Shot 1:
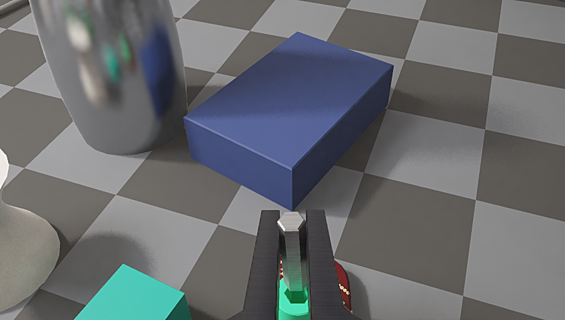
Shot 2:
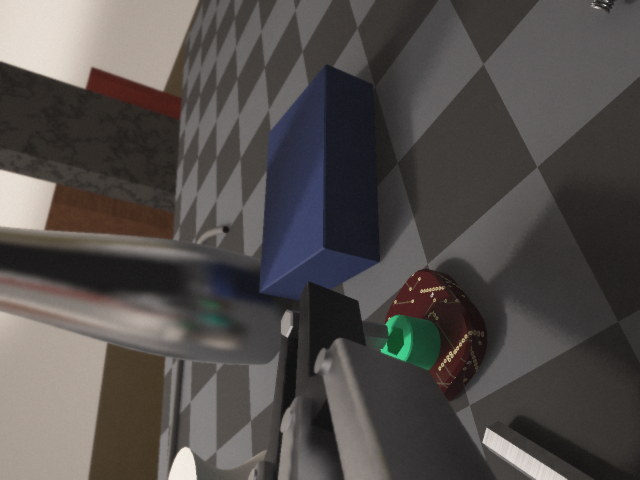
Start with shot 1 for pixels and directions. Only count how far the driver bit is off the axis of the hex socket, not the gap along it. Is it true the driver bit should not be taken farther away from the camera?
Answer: Yes
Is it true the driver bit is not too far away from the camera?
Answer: No
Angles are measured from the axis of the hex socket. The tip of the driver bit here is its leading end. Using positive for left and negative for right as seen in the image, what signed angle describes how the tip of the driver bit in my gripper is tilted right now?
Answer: -2°
